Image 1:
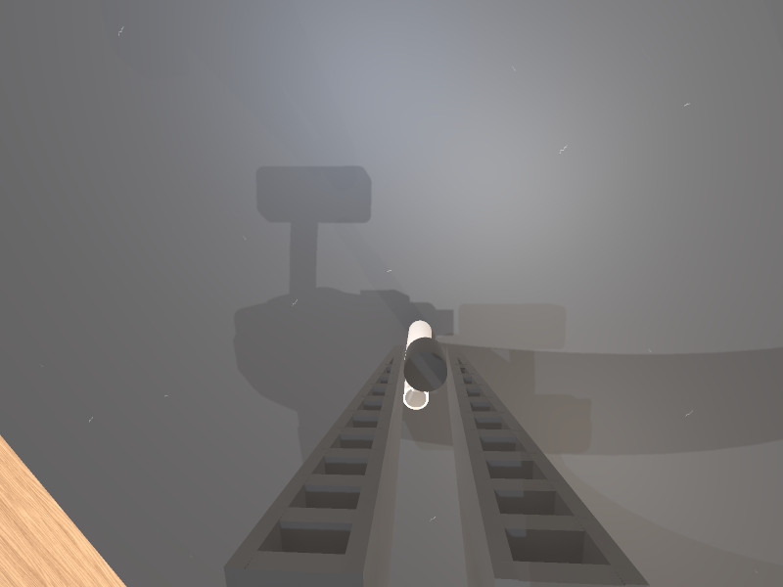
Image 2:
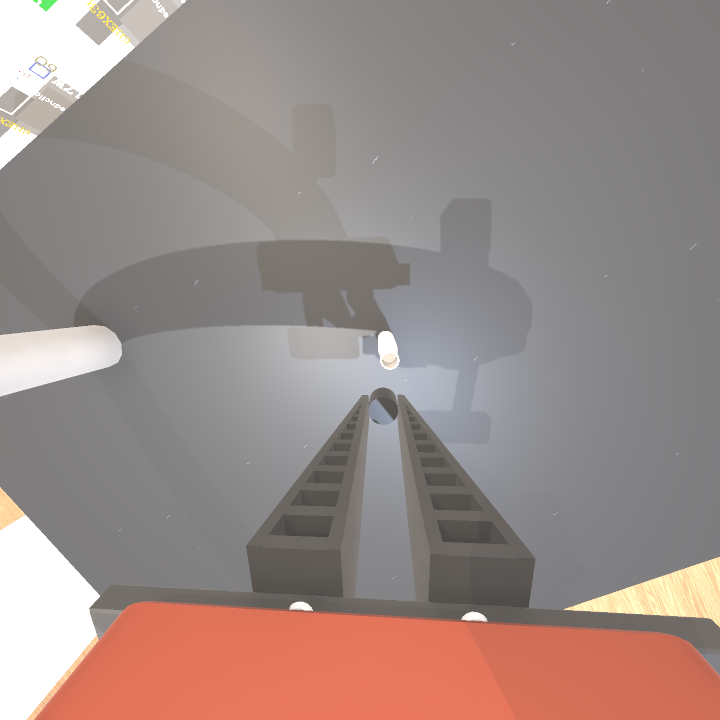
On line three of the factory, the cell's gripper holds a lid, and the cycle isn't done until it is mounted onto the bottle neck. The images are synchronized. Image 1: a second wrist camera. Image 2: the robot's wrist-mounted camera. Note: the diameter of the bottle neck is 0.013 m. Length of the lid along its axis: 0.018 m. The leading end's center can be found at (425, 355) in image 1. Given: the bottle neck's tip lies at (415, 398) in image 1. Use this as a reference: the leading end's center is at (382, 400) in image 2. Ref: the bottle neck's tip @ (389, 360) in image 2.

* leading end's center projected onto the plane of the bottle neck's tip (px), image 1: (425, 349)
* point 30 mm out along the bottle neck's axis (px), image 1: (413, 432)
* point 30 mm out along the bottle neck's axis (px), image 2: (392, 372)
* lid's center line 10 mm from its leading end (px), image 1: (425, 364)
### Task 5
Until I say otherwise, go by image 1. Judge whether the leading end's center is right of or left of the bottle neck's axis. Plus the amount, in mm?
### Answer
4 mm right
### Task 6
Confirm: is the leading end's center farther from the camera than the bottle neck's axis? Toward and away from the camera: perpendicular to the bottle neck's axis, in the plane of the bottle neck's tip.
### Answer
no
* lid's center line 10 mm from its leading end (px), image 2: (383, 405)
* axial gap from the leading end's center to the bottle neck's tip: 8 mm
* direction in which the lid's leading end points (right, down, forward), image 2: [0.08, -0.23, 0.97]
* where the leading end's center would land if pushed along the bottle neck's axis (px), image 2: (382, 396)
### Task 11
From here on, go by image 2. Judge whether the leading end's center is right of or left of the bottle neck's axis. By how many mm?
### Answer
8 mm left
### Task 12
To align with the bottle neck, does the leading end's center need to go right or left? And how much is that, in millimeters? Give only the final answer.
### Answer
8 mm right
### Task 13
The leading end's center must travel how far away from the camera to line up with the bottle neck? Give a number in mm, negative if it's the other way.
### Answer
-25
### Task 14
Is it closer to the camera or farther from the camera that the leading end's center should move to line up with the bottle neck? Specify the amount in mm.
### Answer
25 mm closer
